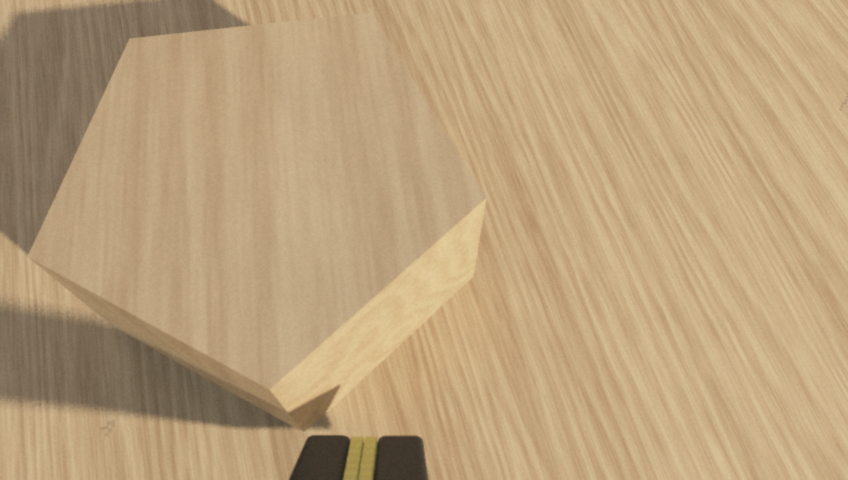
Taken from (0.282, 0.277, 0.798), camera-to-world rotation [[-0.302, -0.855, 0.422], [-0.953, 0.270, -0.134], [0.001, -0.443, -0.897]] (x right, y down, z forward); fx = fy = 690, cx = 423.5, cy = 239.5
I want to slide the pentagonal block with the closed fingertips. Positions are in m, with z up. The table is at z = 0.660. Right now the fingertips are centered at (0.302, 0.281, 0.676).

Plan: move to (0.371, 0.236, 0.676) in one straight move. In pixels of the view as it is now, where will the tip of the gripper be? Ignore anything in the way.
(479, 89)

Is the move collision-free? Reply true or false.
false

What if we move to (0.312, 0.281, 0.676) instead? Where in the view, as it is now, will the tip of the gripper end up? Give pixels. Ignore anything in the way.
(349, 408)

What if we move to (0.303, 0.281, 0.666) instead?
(367, 465)
